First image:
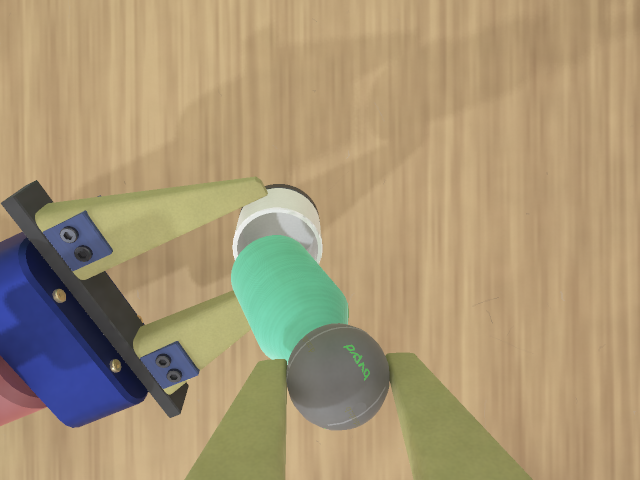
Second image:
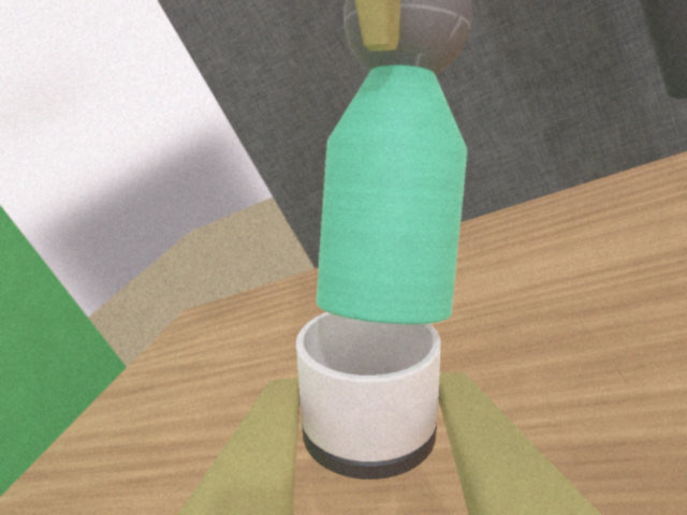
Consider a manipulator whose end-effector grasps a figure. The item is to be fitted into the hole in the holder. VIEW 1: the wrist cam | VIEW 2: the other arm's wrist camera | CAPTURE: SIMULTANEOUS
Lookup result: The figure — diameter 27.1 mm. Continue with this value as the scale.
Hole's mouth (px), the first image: (277, 249)
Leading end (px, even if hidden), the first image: (271, 272)
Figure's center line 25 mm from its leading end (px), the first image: (295, 309)
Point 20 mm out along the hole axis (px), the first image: (275, 278)
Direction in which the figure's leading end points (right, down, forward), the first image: [-0.35, -0.37, 0.86]
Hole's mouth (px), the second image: (367, 337)
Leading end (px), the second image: (383, 309)
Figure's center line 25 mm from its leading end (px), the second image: (393, 184)
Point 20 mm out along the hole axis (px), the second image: (366, 250)
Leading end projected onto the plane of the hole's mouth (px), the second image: (383, 346)
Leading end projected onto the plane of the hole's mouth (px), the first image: (272, 260)
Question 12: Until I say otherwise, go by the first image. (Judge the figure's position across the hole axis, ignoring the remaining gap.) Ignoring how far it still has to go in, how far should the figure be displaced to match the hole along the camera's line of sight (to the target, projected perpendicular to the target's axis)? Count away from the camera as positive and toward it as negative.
-4 mm
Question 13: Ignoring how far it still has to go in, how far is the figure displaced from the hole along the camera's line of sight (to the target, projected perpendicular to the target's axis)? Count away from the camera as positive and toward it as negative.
+4 mm
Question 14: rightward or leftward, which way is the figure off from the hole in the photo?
leftward
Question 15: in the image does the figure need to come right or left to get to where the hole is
right
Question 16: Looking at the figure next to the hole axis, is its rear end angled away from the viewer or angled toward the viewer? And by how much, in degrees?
4 degrees toward
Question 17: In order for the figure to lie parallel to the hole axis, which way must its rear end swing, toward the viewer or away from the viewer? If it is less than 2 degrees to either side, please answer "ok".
Away
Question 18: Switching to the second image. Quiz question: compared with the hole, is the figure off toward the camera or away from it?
Toward it
